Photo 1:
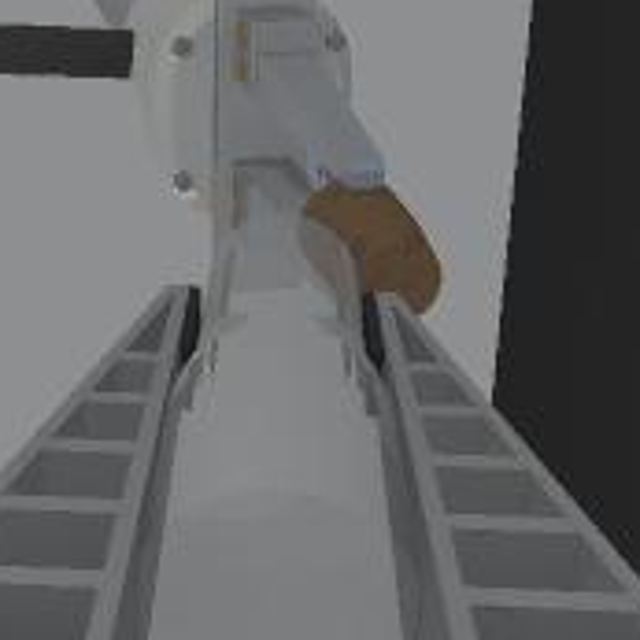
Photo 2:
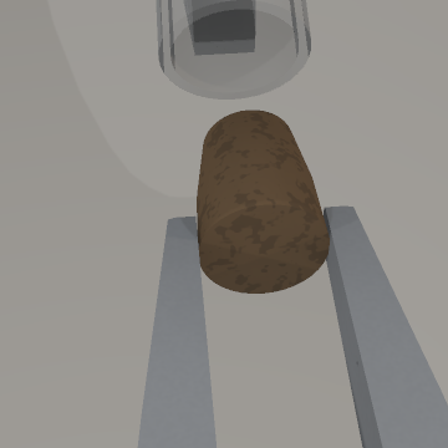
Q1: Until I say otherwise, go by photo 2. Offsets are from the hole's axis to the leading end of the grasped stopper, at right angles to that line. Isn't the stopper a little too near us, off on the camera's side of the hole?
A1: No
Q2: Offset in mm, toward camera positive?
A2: -18.8 mm
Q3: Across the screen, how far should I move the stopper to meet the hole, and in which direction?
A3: 0.8 mm to the left
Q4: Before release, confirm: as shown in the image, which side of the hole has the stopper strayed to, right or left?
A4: Right
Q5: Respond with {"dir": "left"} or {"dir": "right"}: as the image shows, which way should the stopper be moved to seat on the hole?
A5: {"dir": "left"}
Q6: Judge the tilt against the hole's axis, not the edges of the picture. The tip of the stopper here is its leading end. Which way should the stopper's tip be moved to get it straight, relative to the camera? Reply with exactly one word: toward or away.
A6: toward
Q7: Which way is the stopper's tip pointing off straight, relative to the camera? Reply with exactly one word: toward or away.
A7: away
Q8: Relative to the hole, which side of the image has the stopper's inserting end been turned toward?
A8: Left
